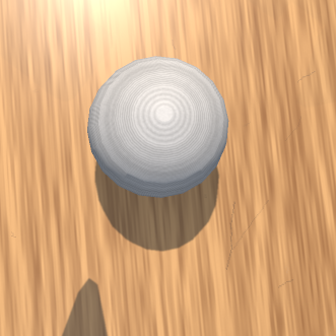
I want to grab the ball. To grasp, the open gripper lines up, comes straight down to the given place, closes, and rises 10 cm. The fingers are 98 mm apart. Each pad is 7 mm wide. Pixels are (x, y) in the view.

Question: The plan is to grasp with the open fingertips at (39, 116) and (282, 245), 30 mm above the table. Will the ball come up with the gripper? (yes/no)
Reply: no
